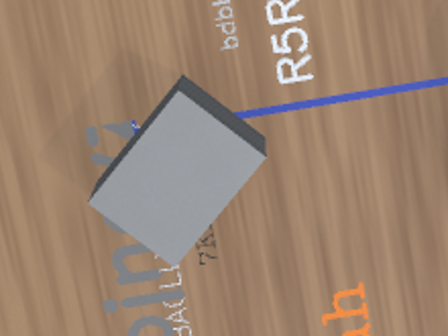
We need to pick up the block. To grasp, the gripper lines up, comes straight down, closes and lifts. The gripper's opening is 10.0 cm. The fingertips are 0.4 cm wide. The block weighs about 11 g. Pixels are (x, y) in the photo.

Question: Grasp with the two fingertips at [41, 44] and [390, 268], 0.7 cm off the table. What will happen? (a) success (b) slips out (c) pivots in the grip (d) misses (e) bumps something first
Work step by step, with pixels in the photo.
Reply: Way in: clear.
The fingers overlap it by 0.7 cm from their tips.
Width at the pads: 2.6 cm
Once gripped, the pads press on it about 5° from head-on.
Weight: about 11 g
Center of mass: [178, 169], 0.8 cm horizontally from the middle of where it's gripped
The pads can hold that.
Answer: a
